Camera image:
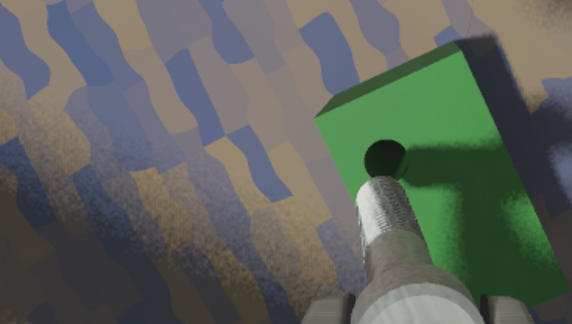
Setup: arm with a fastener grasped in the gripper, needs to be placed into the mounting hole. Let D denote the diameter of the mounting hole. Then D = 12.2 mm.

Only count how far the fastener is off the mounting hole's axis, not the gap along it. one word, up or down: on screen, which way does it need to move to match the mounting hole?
up

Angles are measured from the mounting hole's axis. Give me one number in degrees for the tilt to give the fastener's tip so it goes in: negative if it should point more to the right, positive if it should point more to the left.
-7°

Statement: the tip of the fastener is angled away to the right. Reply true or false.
false

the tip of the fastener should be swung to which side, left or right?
right
